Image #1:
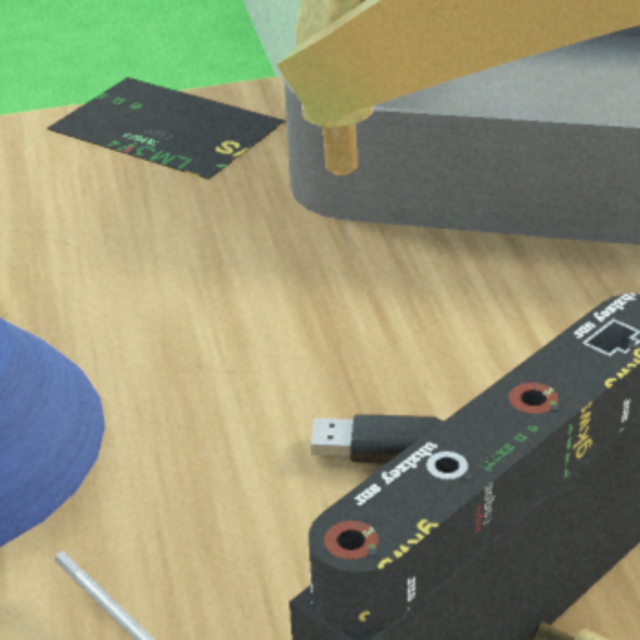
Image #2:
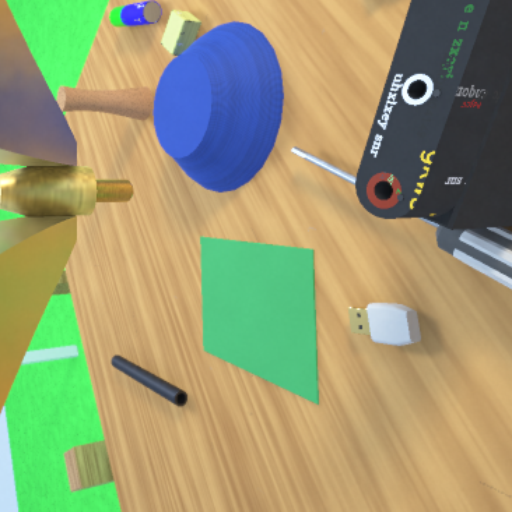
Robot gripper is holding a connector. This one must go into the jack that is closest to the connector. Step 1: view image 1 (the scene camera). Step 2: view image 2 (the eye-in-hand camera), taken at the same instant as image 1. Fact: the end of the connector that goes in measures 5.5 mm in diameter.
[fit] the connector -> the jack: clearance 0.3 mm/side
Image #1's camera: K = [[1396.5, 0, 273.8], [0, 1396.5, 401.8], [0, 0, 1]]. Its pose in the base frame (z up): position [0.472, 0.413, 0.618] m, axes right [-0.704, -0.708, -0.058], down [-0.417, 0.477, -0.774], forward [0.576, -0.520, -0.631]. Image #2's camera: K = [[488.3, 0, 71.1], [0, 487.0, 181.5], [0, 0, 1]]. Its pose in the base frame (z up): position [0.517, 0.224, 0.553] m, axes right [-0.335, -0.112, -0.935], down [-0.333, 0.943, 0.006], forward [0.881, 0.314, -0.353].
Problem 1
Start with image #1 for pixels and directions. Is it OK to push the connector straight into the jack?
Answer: No. Shift the connector 1 mm left and 1 mm toward the camera. Then slide it straight in.
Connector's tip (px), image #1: [342, 169]
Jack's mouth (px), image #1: [351, 539]
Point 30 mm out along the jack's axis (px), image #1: [347, 430]
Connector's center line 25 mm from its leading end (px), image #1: [332, 29]
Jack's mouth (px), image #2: [383, 190]
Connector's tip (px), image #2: [130, 190]
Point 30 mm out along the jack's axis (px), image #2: [309, 191]
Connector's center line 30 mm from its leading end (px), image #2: [8, 191]
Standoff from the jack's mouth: 88 mm
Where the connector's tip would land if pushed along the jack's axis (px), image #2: [383, 187]
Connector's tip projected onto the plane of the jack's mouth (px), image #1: [353, 536]
